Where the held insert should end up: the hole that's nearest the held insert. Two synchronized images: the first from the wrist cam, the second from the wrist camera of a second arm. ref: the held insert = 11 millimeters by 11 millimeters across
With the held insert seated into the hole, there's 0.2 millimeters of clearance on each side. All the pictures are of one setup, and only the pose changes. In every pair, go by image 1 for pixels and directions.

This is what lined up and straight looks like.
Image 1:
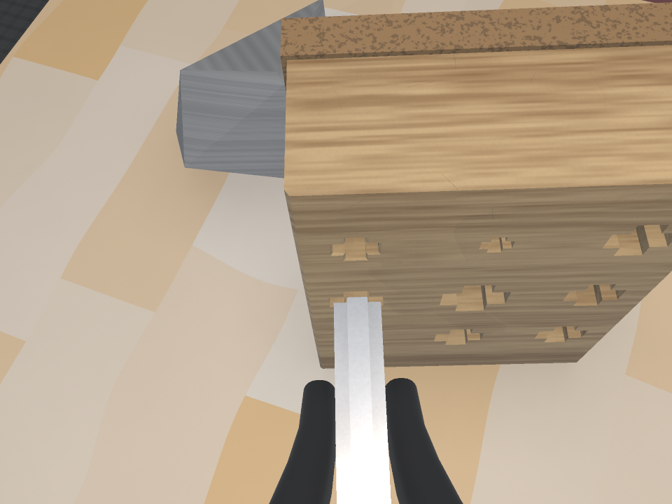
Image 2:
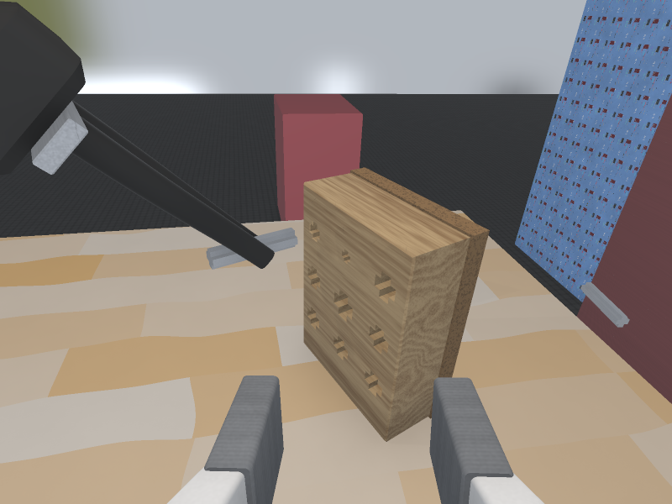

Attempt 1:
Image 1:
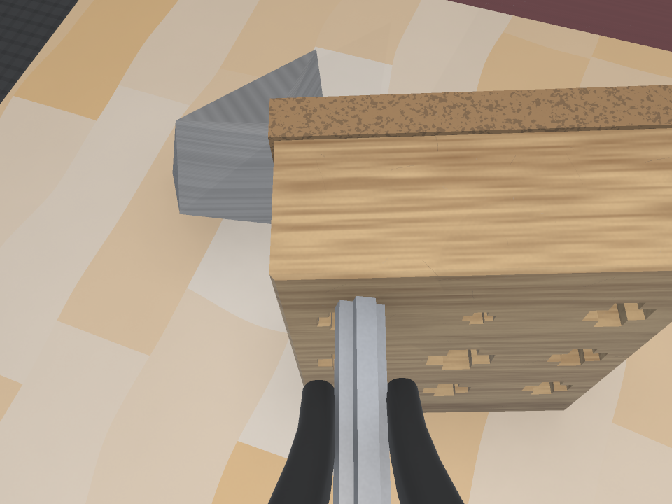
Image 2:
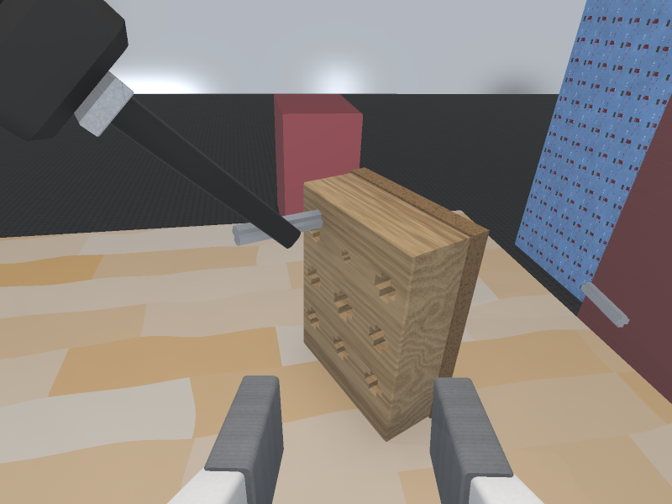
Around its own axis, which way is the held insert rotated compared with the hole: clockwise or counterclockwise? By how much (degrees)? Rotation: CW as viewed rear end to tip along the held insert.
16° clockwise
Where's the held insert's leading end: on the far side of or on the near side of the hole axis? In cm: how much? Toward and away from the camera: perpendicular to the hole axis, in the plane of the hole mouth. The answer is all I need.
1.08 cm to the near side
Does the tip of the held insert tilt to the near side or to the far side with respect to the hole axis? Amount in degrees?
2° to the far side
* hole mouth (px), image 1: (341, 321)
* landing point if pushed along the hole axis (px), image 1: (359, 305)

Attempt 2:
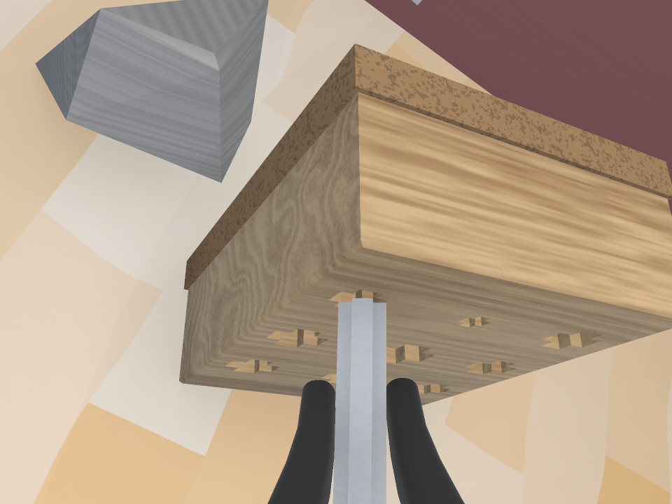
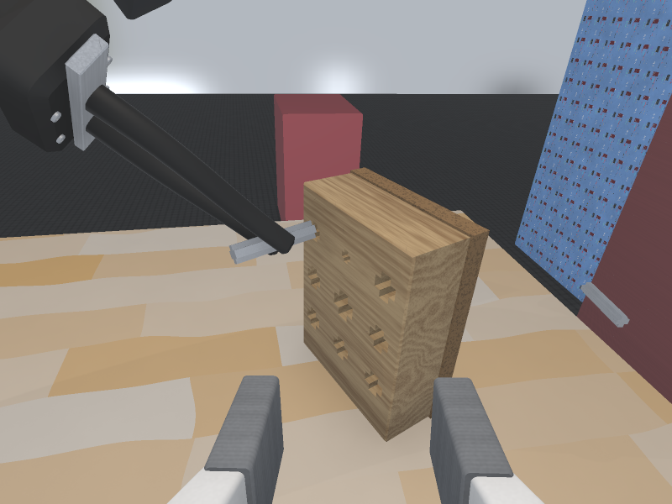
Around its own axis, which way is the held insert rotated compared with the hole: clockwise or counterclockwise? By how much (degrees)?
30° counterclockwise
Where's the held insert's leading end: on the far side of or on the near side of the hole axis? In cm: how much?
0.17 cm to the near side
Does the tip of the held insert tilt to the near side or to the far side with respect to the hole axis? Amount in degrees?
3° to the near side
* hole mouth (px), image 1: (358, 300)
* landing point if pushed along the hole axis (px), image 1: (362, 297)

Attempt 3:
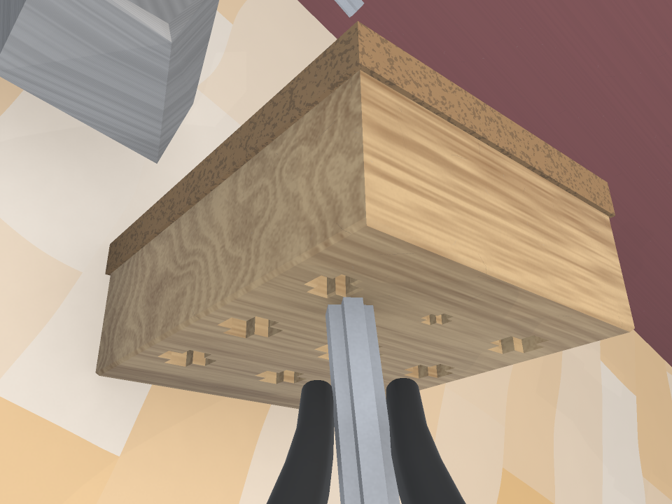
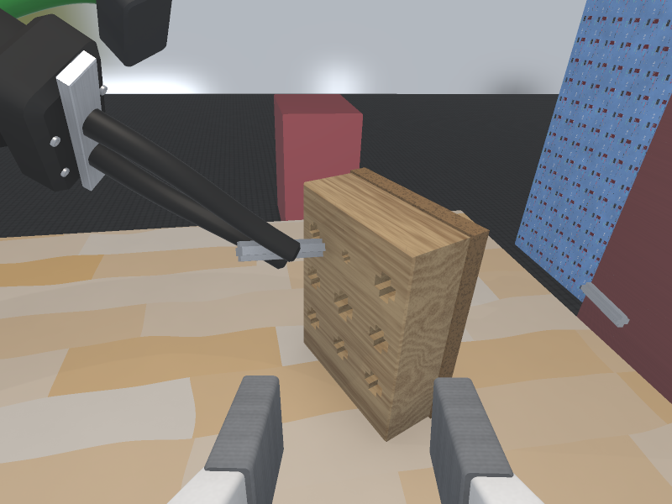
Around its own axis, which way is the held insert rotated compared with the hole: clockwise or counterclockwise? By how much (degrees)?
31° counterclockwise
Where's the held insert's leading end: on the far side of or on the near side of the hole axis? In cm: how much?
1.12 cm to the far side
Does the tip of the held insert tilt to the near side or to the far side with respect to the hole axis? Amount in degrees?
11° to the far side
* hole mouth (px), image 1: (334, 286)
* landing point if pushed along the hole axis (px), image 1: (348, 304)

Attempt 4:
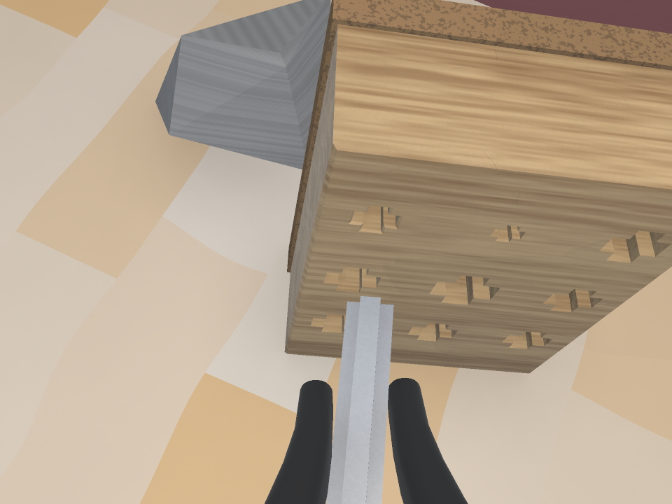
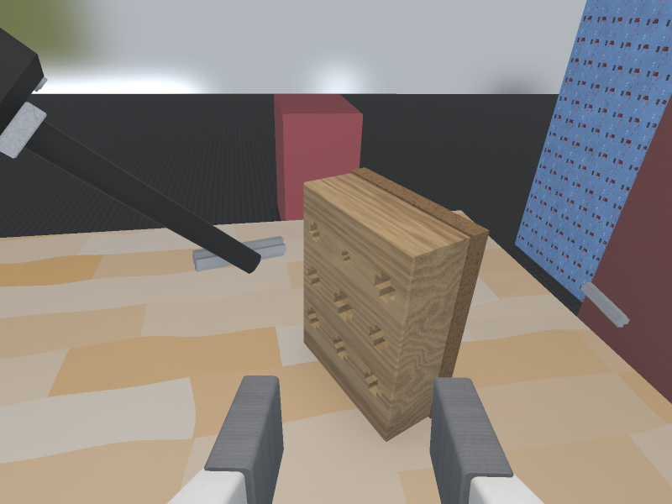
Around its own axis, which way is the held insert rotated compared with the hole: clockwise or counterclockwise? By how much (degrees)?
11° counterclockwise
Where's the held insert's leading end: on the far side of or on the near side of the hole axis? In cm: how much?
0.41 cm to the far side
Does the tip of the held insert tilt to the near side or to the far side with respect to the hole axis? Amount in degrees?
4° to the far side
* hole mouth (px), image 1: (375, 220)
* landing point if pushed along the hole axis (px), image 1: (370, 228)
